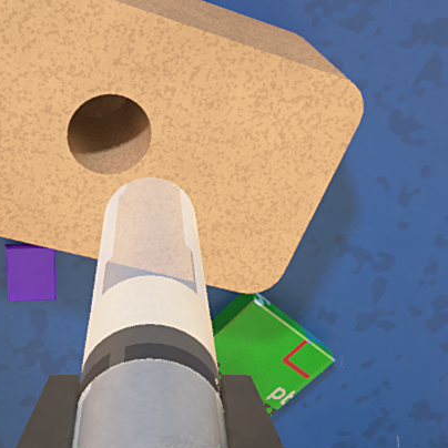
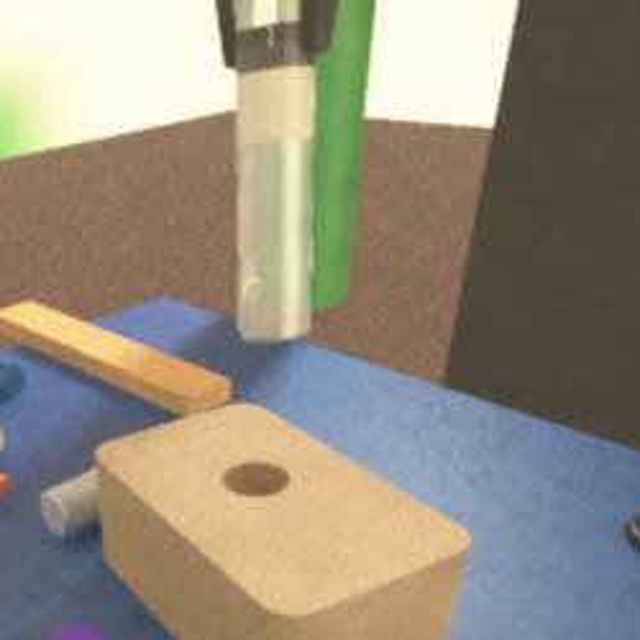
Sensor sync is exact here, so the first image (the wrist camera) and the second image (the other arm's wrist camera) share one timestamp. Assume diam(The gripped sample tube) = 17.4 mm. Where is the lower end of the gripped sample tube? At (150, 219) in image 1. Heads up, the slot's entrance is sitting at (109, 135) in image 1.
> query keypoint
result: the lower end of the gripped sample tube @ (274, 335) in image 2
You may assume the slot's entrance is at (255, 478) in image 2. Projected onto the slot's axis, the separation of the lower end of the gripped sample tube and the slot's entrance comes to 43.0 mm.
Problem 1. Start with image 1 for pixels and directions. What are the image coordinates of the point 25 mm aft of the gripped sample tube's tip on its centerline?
(150, 275)
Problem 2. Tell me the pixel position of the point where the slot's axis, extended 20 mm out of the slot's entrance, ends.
(118, 170)
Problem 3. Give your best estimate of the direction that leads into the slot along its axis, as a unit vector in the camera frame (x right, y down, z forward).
[-0.14, -0.54, 0.83]
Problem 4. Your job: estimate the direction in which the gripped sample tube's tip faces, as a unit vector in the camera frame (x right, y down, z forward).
[0.00, -0.45, 0.89]
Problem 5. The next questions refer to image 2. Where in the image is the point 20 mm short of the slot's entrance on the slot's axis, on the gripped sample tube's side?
(258, 415)
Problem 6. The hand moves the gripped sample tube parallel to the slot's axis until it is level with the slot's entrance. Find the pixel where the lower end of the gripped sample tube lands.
(265, 482)
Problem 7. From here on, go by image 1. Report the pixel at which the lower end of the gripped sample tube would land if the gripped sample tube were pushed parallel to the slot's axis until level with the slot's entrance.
(124, 134)
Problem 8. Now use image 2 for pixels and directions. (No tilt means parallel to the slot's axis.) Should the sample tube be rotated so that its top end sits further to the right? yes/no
yes
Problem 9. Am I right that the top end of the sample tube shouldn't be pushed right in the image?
No
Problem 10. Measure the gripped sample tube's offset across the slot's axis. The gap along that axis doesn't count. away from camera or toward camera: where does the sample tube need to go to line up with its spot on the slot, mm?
away from camera, 1.9 mm
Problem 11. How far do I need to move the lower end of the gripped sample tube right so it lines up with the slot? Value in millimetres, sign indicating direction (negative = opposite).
-3.0
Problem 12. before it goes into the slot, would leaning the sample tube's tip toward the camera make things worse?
yes
